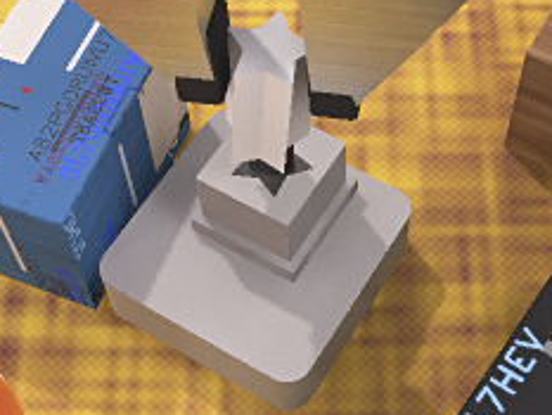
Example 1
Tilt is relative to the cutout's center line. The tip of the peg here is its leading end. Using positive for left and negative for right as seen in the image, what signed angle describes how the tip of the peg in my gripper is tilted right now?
4°
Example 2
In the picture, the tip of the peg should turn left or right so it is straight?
right
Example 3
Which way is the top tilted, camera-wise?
Toward the camera.
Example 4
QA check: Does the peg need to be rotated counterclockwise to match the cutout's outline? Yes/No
No
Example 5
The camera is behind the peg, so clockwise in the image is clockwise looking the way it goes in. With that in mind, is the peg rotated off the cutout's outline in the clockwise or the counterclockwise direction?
It's rotated off in the counterclockwise direction.
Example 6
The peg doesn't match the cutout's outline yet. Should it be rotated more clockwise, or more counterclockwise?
It should be rotated more clockwise.
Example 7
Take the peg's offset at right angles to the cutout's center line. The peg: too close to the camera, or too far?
Too close
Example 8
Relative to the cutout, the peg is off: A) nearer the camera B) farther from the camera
A
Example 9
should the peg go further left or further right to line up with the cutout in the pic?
further right
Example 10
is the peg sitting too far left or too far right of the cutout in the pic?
too far left
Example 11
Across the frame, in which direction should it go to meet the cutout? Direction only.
right
